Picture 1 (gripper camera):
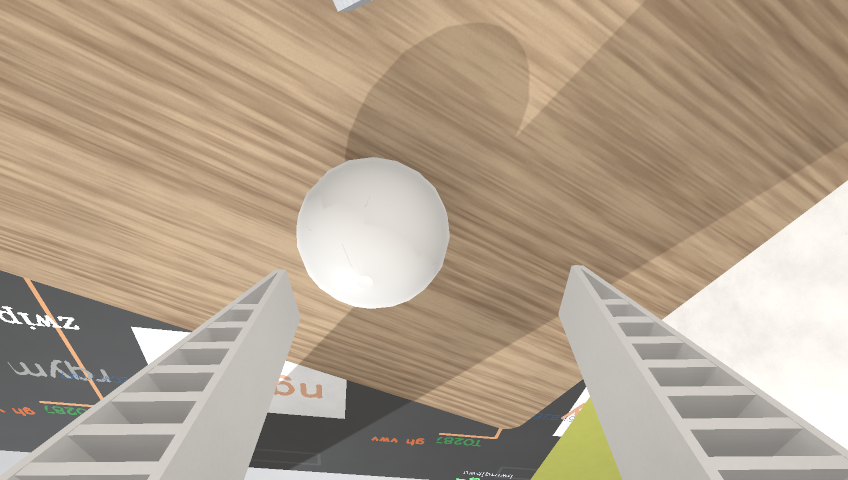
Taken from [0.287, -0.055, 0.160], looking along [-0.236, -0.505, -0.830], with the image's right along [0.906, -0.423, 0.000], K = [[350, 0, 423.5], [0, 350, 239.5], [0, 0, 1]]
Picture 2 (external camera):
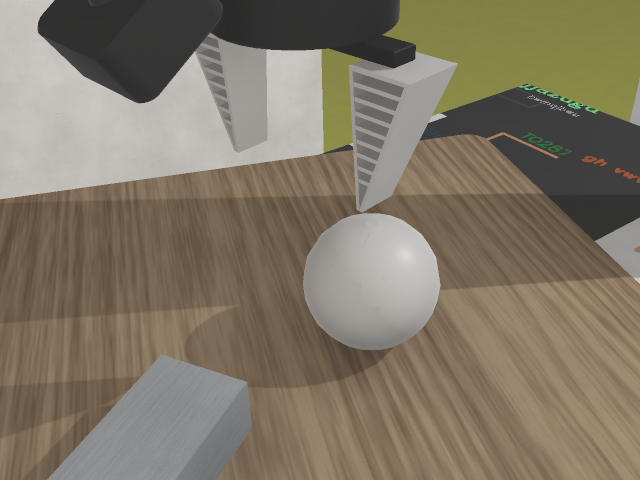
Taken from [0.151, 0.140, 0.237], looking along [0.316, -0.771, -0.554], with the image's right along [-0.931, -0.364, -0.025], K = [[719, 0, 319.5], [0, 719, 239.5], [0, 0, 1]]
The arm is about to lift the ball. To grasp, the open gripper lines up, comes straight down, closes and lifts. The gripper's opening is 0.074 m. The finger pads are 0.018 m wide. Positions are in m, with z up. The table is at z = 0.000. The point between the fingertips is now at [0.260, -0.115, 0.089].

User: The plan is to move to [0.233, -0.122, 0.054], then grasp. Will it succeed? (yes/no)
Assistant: no

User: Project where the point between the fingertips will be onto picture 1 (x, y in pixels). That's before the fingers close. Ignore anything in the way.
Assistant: [370, 265]

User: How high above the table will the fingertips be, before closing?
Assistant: 0.054 m

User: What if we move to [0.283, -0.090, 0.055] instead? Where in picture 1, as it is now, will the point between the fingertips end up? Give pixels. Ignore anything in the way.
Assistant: [459, 136]

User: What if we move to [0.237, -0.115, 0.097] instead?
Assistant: [348, 342]

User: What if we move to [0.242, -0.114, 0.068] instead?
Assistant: [376, 267]
